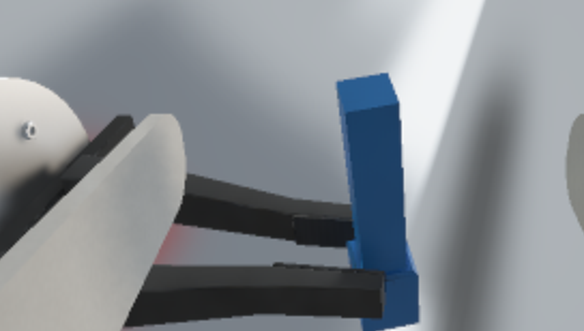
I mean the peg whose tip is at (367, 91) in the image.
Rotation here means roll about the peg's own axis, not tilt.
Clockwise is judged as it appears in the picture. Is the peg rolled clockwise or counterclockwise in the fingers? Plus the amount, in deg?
Counterclockwise, 20°

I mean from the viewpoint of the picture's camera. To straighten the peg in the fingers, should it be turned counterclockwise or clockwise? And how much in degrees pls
Clockwise, 20°

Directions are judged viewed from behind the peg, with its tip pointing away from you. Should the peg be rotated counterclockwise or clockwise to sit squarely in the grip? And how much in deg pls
Counterclockwise, 20°

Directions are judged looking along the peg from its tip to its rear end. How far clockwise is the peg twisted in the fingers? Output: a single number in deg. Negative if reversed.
-20
